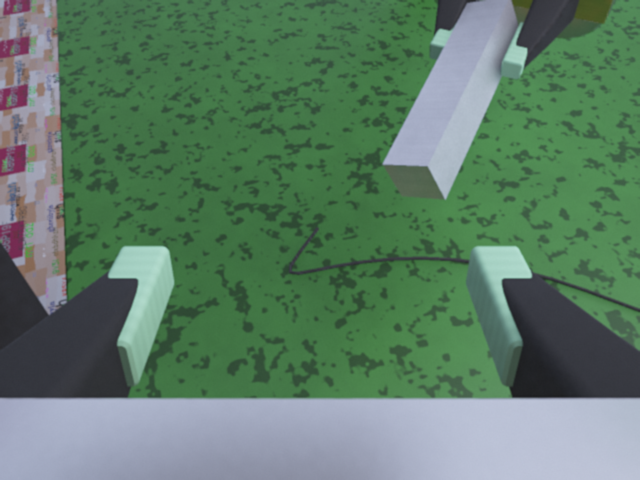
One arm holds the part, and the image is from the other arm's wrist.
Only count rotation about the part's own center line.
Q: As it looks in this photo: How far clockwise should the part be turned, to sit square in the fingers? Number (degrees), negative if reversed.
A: 23
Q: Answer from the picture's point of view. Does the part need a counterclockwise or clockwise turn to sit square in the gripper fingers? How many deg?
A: 23° clockwise
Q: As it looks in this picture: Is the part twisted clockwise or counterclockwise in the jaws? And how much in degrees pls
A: 23° counterclockwise
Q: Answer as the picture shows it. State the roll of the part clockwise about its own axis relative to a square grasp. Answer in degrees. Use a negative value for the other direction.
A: -23
